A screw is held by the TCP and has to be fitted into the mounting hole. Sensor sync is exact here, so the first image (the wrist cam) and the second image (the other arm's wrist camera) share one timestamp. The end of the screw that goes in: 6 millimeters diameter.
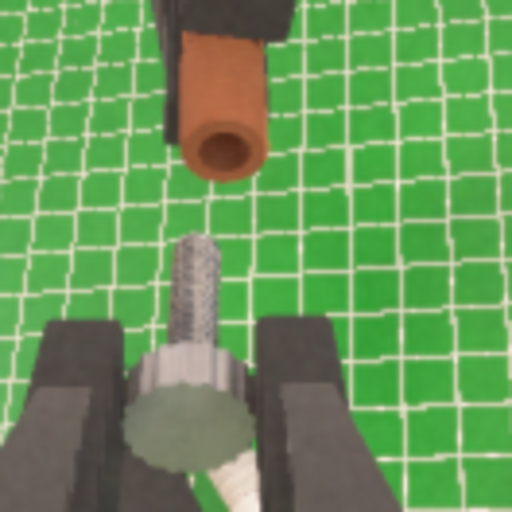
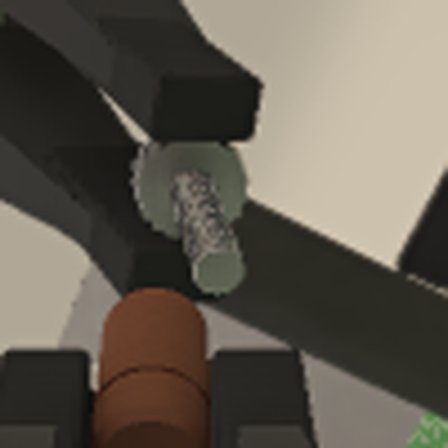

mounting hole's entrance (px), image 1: [224, 152]
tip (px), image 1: [196, 250]
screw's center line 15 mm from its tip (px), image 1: [192, 336]
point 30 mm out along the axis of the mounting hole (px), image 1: [228, 343]
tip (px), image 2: [219, 271]
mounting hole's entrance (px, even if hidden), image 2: [155, 334]
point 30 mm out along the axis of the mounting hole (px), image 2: [159, 226]
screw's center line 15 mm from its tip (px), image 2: [201, 216]
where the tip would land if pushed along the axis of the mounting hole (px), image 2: [221, 312]
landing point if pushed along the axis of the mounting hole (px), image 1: [196, 190]
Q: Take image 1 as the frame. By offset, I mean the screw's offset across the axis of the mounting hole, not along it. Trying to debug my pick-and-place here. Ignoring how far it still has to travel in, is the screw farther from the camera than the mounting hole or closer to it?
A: Farther
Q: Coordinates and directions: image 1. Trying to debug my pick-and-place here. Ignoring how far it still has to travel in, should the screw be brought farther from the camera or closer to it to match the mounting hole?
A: Closer
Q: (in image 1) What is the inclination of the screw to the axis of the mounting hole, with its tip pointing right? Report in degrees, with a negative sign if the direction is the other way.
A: 1
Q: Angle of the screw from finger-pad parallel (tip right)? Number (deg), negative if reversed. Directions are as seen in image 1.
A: 1
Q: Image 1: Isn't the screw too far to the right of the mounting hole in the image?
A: No
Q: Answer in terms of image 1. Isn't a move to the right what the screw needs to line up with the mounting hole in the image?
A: Yes
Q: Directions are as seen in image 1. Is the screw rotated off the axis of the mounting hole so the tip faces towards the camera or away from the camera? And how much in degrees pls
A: 7 degrees away
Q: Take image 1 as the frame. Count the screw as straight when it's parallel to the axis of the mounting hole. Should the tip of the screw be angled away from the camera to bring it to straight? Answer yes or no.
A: no
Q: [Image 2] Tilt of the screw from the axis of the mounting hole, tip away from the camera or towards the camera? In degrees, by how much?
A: 3 degrees away
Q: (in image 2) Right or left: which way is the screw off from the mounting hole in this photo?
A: It's off to the right.
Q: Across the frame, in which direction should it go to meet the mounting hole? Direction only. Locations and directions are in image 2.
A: left
